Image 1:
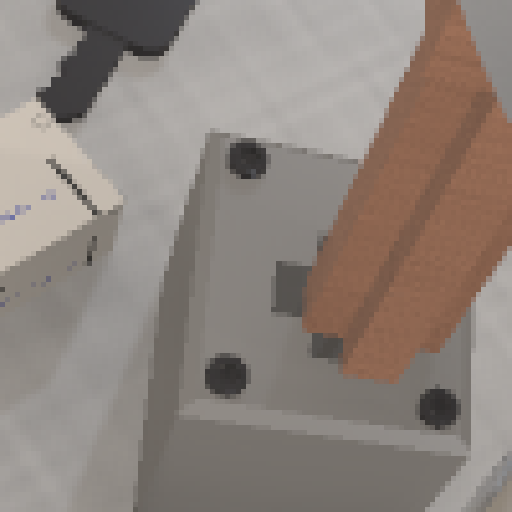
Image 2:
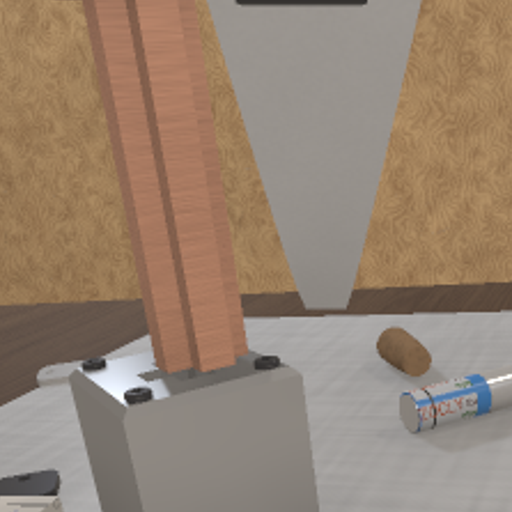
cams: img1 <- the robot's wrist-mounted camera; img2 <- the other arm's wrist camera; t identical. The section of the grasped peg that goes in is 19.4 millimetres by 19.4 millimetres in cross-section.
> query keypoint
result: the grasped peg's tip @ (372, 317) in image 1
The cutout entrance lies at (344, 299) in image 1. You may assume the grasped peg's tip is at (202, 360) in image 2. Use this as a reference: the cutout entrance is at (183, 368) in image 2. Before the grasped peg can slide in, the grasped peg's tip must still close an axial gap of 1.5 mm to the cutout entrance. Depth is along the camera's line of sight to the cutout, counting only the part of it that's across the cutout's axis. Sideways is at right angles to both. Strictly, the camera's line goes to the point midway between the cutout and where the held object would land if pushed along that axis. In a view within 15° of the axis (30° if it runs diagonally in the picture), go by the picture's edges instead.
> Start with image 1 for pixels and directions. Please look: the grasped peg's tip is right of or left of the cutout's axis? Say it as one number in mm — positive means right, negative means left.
4.7

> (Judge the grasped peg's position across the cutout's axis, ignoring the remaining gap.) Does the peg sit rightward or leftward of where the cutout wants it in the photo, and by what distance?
Rightward, 4.7 mm

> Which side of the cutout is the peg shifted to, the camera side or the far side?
The camera side, 1.3 mm.
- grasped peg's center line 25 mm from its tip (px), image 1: (422, 230)
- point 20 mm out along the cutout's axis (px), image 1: (380, 229)
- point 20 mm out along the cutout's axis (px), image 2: (166, 279)
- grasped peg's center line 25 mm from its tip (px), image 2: (182, 246)
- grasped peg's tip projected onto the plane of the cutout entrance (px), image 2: (203, 366)
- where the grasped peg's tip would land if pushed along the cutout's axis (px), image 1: (370, 321)
